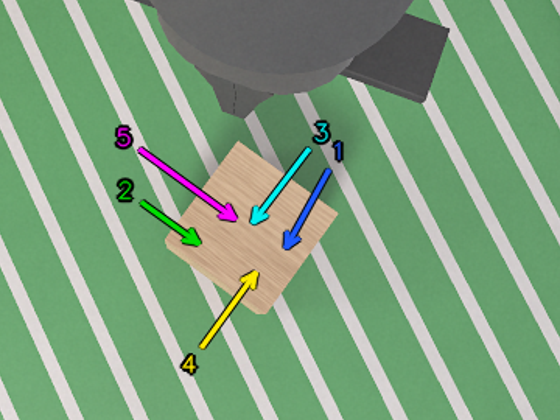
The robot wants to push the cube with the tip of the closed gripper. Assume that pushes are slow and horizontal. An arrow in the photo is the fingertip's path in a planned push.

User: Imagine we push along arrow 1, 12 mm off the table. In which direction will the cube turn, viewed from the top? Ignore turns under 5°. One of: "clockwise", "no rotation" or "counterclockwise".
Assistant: clockwise
